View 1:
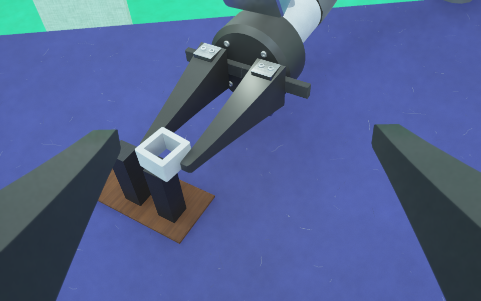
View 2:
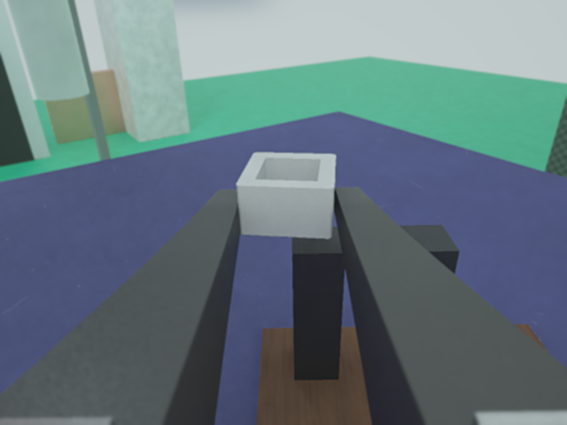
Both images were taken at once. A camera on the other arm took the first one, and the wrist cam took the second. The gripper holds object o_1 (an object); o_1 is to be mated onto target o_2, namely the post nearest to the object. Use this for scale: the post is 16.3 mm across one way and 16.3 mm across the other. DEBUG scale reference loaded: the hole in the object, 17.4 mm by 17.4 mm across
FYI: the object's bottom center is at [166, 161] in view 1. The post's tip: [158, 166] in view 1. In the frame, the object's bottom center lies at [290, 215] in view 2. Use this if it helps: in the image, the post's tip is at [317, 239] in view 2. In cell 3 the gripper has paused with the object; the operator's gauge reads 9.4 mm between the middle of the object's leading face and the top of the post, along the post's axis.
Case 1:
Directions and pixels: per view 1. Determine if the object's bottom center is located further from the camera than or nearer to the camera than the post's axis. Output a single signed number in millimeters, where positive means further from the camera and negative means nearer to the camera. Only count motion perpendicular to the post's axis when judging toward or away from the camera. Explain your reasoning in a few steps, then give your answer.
View 1: bottom at [166, 161], post at [158, 166]
View 2: bottom at [290, 215], post at [317, 239]
Let g be the gap along the axis, d the offset away from view 1's camera, and s the offset to the right in view 1
s ≈ 6.1 mm
In view 1 it looks 2.0 mm out along the axis: 0.68 g + 0.73 d - 0.01 s = 2.0
In view 2 it looks 7.3 mm out along the axis: 0.85 g - 0.31 d - 0.42 s = 7.3
Solving: g = 9.4 mm, d = -6.0 mm
=> -6.0
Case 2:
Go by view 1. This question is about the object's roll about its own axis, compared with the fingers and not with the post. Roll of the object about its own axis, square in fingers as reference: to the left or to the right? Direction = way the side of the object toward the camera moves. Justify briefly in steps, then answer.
Across its bottom, its midline runs from [152, 173] to [179, 150]
Square in the fingers, that would run from [154, 174] to [178, 149]
So it's rolled about 7° to the left
=> Left
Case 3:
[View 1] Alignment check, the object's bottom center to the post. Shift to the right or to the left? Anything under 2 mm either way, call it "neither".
Left
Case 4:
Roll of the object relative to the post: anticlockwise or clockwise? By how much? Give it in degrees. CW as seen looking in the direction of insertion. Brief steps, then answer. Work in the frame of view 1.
Across its bottom, its midline runs from [152, 173] to [179, 150]
Matched to the post, that would run from [154, 174] to [178, 149]
So it's rolled about 7° clockwise
=> Clockwise, 7 degrees
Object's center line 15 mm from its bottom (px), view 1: [162, 146]
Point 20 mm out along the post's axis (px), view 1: [153, 147]
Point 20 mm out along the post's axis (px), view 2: [318, 182]
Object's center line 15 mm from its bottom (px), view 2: [289, 170]
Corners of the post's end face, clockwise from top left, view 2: [291, 227], [339, 226], [345, 252], [292, 253]
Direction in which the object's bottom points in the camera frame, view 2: [0.02, 0.88, 0.47]
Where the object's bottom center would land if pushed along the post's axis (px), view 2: [290, 241]
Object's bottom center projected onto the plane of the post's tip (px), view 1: [169, 170]
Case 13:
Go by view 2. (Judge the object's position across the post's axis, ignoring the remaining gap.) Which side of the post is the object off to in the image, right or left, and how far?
Left, 8.5 mm
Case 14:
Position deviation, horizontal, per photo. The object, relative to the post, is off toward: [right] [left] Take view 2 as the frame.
Left
